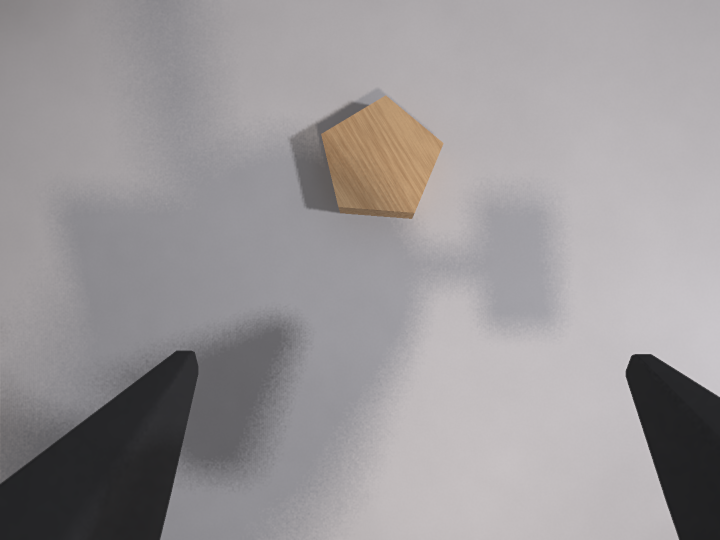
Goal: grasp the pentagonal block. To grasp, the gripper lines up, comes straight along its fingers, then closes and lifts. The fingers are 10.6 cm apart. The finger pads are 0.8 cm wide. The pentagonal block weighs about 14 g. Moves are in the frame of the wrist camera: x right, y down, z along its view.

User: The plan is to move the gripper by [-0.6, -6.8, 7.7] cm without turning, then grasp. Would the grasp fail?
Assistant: Yes.

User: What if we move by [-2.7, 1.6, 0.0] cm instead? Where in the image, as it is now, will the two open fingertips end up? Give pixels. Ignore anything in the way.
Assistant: [88, 426] and [518, 430]

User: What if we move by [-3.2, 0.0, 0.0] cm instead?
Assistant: [68, 360] and [498, 363]

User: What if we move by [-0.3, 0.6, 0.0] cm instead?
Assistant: [184, 384] and [615, 387]

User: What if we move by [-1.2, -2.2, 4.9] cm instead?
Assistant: [203, 271] and [522, 272]

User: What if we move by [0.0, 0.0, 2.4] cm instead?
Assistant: [220, 347] and [588, 349]

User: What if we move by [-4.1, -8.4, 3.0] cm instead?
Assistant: [88, 63] and [441, 62]

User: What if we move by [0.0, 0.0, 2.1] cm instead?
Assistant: [218, 349] and [592, 352]
